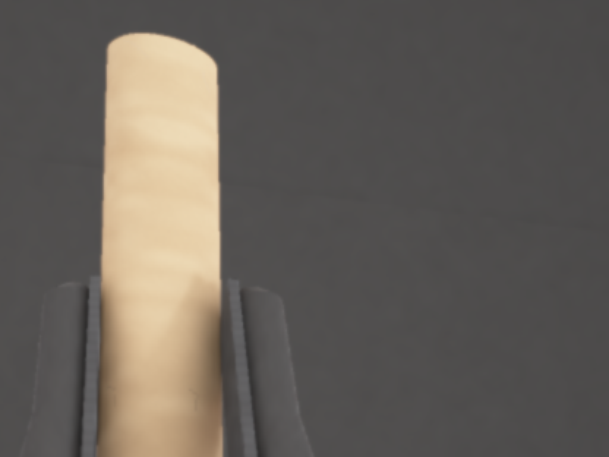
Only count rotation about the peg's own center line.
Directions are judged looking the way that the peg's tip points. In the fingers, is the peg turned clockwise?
yes
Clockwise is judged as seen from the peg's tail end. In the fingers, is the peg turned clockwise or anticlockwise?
clockwise
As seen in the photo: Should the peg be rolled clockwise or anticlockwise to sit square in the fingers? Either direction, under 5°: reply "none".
anticlockwise
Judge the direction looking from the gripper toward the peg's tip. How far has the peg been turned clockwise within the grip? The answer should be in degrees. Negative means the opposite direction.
+22
